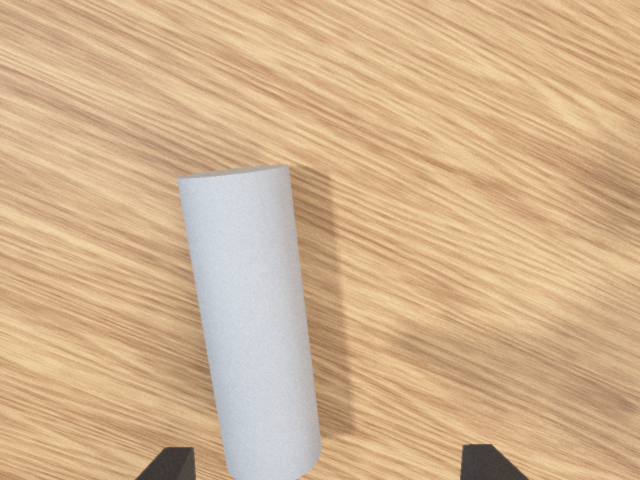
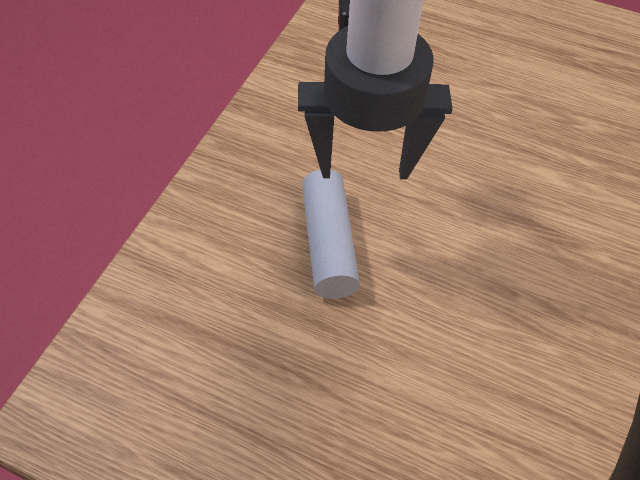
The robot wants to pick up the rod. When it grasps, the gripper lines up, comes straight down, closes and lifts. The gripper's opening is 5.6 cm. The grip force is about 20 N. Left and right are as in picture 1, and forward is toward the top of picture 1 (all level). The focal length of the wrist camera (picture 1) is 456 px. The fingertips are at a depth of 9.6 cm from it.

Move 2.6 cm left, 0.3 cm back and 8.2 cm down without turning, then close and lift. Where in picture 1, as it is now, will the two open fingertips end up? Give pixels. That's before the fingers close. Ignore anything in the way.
[180, 324] and [325, 323]

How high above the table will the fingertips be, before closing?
1.8 cm

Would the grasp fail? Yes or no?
No
